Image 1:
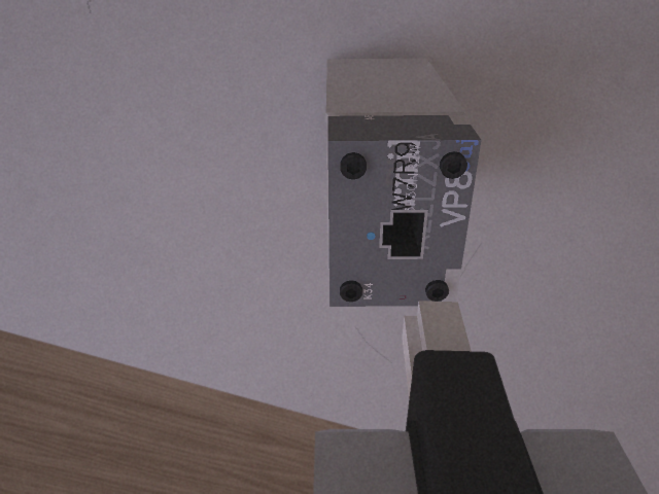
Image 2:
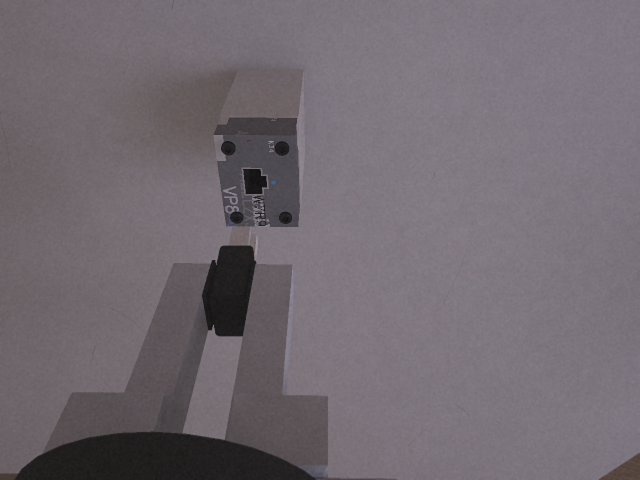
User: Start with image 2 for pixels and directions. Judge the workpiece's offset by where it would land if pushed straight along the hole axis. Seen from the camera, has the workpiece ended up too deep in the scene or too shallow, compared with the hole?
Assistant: Too deep

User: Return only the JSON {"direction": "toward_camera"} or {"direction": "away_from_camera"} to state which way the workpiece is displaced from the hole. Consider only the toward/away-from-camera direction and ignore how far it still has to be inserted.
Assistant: {"direction": "away_from_camera"}

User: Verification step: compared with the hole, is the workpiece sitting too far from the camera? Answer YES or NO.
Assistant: YES

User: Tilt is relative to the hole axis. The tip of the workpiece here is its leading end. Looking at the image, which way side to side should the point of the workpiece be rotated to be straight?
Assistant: Right

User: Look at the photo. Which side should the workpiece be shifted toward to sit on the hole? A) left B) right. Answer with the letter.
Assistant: A

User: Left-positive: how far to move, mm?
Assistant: 0.9 mm
